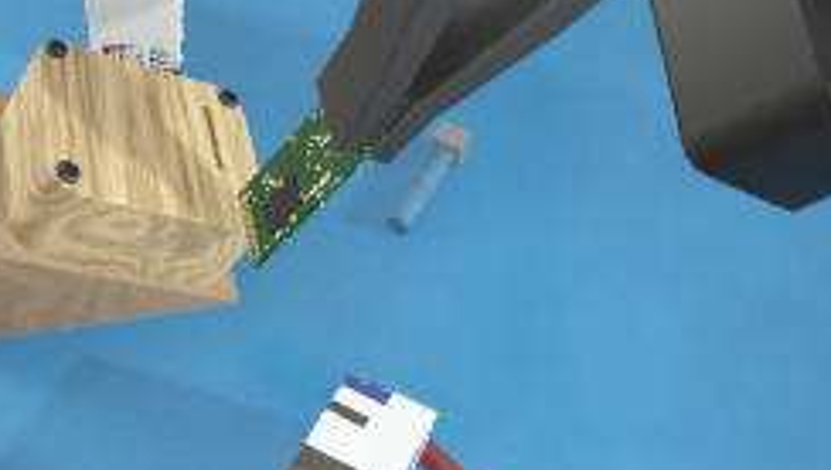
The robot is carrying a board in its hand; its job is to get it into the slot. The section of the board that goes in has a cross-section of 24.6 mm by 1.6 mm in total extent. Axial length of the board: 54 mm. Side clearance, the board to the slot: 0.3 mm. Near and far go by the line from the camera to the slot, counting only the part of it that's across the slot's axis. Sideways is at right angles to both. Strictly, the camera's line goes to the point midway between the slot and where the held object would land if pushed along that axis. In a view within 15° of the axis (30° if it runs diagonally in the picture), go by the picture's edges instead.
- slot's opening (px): (213,135)
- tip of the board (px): (247,230)
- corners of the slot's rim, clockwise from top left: (203,103), (209,105), (224,169), (218,167)
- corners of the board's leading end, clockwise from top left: (237,194), (242,195), (257,268), (252,267)
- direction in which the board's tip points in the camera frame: [-0.56, 0.60, 0.57]
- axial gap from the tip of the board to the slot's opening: 1.4 mm
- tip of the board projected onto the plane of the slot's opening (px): (244,233)
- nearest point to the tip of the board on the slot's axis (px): (216,132)
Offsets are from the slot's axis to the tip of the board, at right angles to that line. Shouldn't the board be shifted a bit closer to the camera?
No
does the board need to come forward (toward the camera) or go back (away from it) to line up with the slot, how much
back, 26.1 mm
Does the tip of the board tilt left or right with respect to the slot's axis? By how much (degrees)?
2° left
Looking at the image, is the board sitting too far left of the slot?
No
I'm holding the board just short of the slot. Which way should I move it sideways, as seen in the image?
Left.
